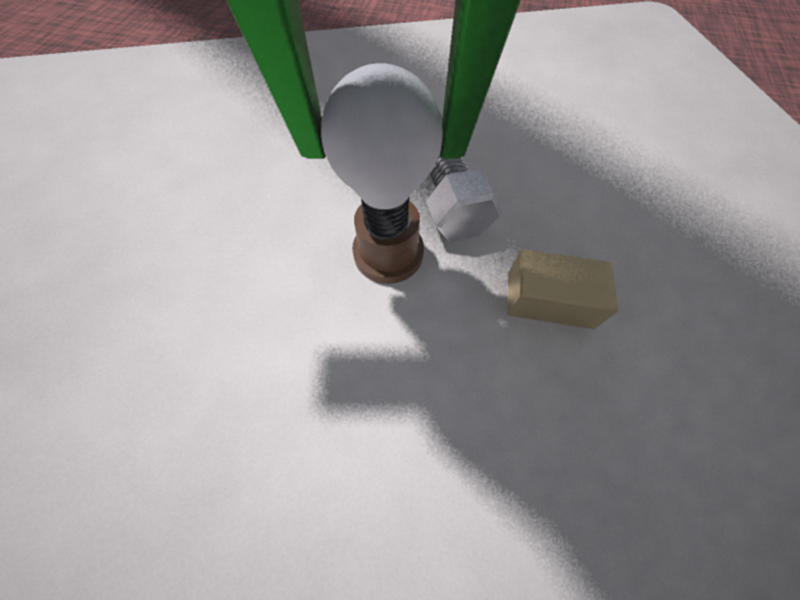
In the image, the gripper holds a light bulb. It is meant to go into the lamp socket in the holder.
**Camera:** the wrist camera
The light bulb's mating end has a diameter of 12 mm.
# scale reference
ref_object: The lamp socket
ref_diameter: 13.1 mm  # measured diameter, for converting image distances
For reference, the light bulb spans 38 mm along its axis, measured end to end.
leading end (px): (386, 222)
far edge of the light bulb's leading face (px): (385, 205)
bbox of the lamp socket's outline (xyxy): [363, 200, 410, 237]
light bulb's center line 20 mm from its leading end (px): (383, 161)
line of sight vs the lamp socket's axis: 40.6°
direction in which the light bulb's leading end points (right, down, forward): [-0.01, 0.44, 0.90]
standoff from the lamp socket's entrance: 2.4 mm
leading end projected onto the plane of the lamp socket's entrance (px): (386, 228)
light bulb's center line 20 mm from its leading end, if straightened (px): (383, 160)
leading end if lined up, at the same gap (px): (386, 212)
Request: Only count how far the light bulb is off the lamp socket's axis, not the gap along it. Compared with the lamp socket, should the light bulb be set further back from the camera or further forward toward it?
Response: Further back
